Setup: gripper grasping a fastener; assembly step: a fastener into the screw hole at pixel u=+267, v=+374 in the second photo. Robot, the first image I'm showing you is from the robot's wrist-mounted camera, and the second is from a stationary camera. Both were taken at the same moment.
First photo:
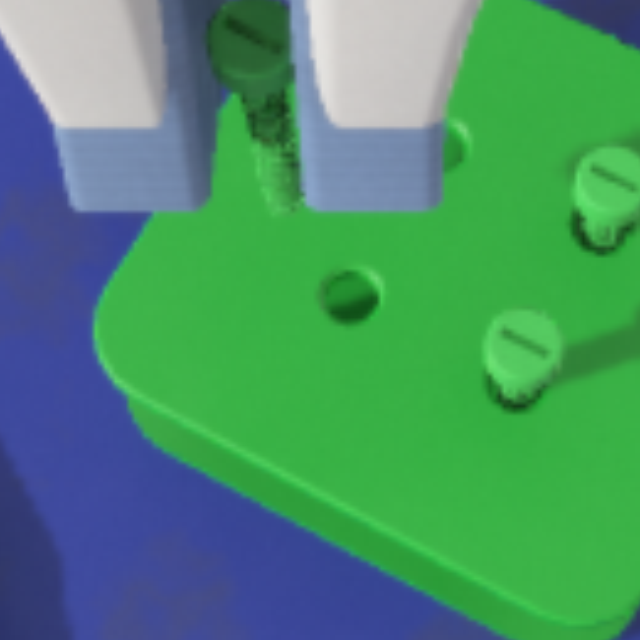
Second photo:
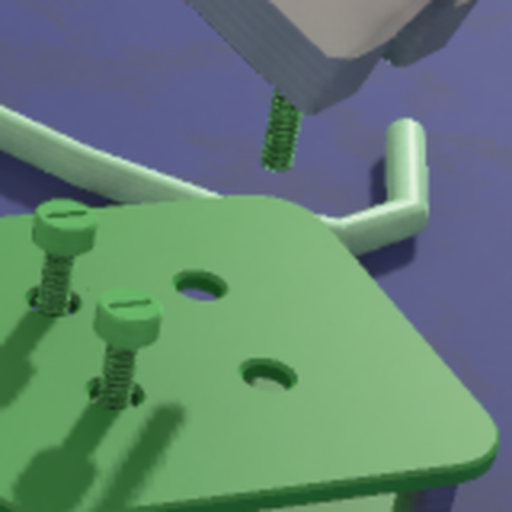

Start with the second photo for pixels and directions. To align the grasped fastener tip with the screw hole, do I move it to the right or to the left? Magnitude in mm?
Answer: 3 mm right

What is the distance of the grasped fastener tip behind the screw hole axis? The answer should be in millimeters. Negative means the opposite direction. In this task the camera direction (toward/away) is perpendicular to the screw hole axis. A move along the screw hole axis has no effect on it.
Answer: 15

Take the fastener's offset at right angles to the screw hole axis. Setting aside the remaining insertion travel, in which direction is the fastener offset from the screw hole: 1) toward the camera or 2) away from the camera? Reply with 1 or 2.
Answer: 2
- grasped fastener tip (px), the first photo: (284, 198)
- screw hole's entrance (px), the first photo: (440, 145)
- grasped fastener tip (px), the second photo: (275, 164)
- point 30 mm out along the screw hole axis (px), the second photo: (330, 76)
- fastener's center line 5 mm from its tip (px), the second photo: (285, 116)
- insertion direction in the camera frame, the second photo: [-0.09, 0.84, 0.54]
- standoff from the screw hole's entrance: 13 mm
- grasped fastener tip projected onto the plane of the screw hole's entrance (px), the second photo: (252, 282)
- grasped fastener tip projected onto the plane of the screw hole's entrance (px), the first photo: (297, 261)
